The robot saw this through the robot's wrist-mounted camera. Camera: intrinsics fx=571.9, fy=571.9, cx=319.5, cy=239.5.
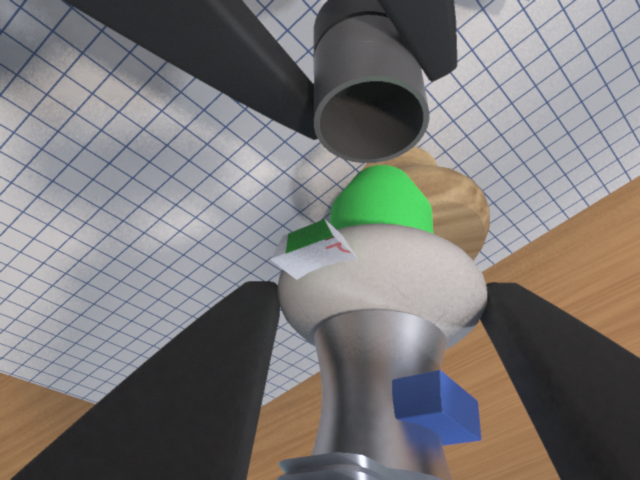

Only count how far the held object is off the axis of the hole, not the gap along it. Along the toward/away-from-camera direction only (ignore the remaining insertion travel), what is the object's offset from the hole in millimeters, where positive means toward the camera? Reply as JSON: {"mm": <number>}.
{"mm": -11}
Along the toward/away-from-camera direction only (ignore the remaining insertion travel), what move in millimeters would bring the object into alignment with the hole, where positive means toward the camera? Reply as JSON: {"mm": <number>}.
{"mm": 11}
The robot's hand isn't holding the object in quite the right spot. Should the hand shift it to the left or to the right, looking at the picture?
It should shift it to the left.
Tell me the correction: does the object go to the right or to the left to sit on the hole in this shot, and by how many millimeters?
To the left, 1 millimeter
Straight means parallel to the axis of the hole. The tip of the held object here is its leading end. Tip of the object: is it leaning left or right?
Right.
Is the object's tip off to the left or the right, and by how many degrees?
The right, 5°
